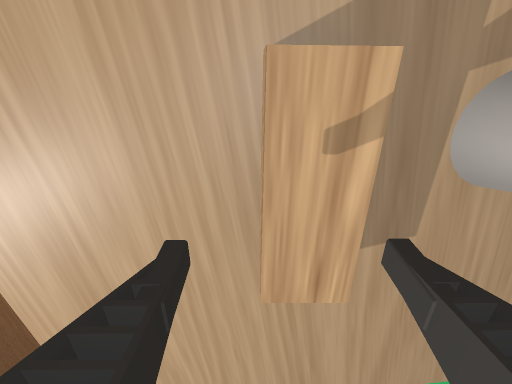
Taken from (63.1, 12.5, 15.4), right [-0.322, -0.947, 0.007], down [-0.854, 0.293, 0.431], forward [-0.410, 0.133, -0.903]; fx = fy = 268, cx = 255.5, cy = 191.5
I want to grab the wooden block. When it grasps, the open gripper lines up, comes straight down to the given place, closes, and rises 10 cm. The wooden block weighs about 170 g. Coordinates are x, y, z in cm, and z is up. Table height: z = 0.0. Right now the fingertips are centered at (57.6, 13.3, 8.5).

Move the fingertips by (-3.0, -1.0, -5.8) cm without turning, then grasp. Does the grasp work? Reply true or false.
true

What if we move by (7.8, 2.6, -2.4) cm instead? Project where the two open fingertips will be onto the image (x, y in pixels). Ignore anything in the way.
(15, 23) and (226, 22)

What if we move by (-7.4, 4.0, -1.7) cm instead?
(186, 362) and (308, 361)

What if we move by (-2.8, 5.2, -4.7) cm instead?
(143, 262) and (257, 261)
